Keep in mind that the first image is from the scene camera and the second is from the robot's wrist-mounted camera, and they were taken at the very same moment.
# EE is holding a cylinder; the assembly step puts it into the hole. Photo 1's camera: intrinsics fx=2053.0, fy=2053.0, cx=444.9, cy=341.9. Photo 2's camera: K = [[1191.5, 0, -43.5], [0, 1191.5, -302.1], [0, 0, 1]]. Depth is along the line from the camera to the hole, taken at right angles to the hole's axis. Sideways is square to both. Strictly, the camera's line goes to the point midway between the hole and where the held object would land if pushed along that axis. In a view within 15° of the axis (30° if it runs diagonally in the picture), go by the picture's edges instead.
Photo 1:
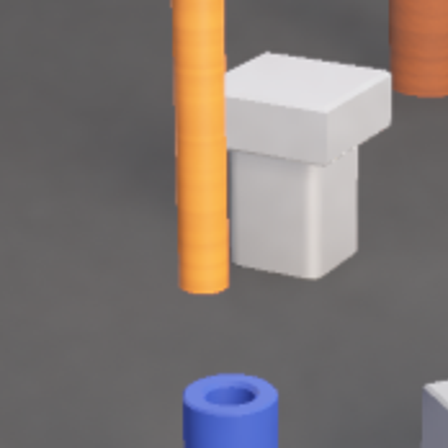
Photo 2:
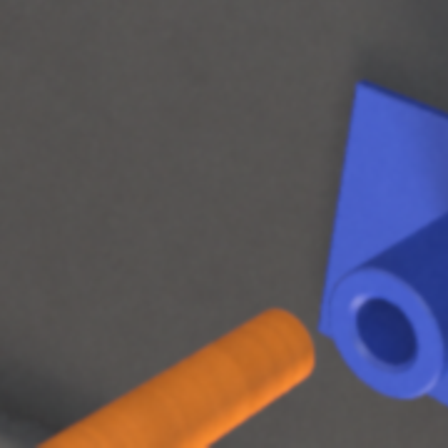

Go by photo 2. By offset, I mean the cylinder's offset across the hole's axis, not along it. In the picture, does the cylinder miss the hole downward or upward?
It misses upward in the picture.
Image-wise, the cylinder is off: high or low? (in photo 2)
High
